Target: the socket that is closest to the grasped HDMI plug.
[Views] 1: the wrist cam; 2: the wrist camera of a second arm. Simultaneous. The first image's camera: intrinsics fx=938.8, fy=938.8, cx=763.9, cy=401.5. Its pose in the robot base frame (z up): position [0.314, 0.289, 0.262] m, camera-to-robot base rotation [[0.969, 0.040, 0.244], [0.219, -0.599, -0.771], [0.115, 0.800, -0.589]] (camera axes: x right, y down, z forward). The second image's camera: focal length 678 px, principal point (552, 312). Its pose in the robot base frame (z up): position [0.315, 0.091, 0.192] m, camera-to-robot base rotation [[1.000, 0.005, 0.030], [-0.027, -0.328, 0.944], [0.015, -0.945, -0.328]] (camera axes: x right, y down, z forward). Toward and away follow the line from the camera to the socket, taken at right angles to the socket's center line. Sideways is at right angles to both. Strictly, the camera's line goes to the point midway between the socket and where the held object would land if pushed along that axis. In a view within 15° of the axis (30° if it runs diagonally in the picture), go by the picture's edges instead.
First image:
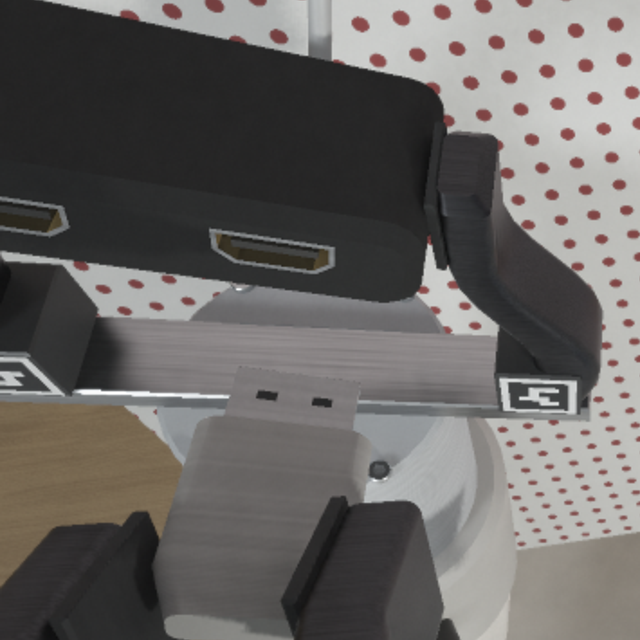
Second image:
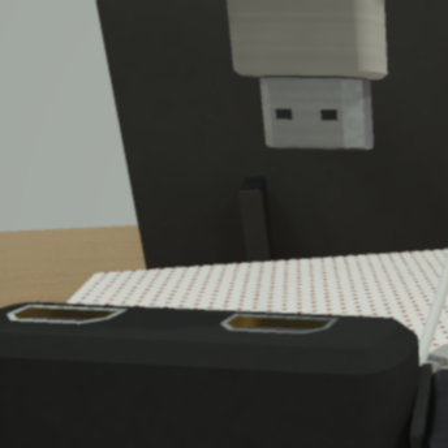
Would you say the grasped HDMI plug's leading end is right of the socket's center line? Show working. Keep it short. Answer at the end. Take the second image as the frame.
Leading end at (317, 147), socket at (276, 324)
Gap along the axis ≈ 24.5 mm
Pushed straight in, it lands at (334, 319)
Its miss has a component of 58.7 px right
Scale that way ≈ 7.34 px/mm
Offset = 58.7 / 7.34 = 8.0 mm
Answer: yes
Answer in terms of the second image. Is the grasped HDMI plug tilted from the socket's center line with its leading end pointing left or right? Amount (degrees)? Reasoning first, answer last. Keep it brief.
Leading end at (317, 147)
10 mm back along its center line: (311, 68)
If it were straight, that would be at (308, 68)
The difference has a component of 2.7 px right
At about 8.15 px/mm, that's 2.7 / 8.15 = 0.3 mm
Its back end leans asin(0.3 / 10) = 2° that way, so its leading end points left
Answer: left, 2°
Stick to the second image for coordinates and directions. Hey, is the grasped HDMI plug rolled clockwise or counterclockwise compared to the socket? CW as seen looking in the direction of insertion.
clockwise
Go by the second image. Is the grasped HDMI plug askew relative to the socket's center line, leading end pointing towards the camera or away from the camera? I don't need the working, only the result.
towards
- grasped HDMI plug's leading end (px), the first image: (300, 384)
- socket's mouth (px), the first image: (274, 253)
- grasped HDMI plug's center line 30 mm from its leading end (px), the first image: (251, 594)
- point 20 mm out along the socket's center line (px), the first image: (244, 363)
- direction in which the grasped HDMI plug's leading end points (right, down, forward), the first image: [-0.13, -0.77, 0.63]
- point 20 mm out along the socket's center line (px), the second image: (257, 183)
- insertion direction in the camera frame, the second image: [-0.01, 0.94, 0.34]
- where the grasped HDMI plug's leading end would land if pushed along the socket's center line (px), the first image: (330, 247)
